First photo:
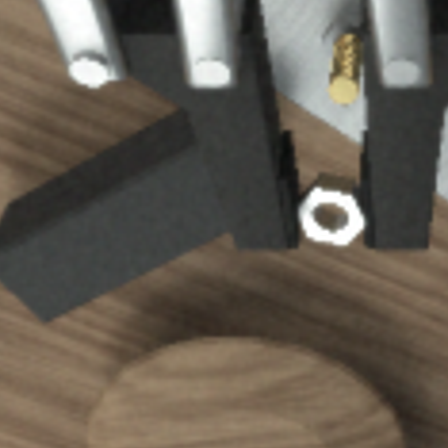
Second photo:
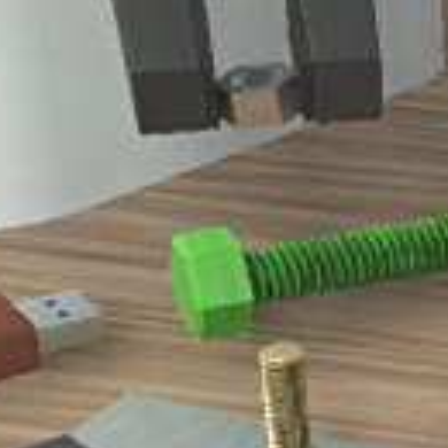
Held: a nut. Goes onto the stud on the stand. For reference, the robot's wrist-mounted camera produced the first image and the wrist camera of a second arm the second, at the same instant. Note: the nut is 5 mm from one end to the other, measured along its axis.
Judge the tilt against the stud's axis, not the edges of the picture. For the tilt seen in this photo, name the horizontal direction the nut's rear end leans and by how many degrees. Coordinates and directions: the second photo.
Left, 7°
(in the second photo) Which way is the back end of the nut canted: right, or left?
It's canted left.
